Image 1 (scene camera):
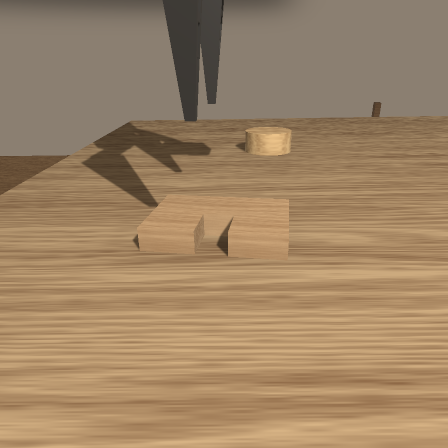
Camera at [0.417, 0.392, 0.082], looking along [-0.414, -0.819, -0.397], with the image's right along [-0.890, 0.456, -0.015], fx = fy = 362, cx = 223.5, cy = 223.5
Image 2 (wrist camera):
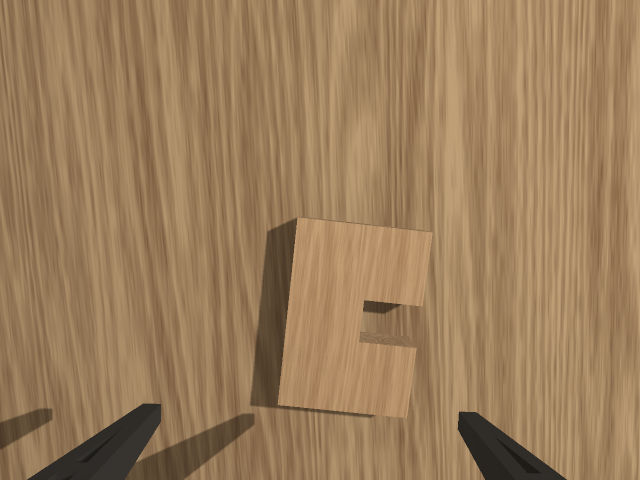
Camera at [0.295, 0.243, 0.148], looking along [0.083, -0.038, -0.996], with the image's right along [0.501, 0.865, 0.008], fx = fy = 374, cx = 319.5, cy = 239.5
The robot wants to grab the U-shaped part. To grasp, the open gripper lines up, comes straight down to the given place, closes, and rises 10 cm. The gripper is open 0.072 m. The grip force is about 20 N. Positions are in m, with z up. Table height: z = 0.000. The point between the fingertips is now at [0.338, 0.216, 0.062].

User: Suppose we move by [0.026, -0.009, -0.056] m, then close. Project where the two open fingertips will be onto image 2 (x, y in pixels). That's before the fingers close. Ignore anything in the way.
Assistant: [234, 400] and [416, 405]

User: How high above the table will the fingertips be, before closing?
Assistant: 0.006 m

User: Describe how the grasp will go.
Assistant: It slips out as the fingers close.
